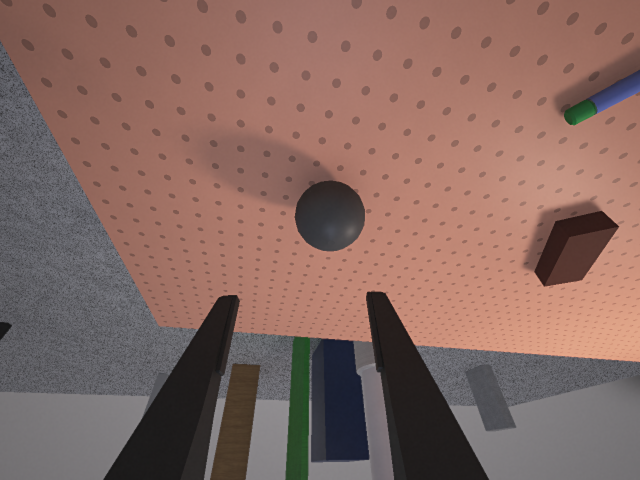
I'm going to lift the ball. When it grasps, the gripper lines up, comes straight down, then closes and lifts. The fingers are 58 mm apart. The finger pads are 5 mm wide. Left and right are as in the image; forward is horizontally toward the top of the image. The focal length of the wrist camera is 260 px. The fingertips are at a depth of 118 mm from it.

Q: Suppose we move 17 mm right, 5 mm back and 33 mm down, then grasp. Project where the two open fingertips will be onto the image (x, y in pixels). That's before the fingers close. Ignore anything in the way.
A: [283, 249] and [387, 246]

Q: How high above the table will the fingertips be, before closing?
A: 45 mm

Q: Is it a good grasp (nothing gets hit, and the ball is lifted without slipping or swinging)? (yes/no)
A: no
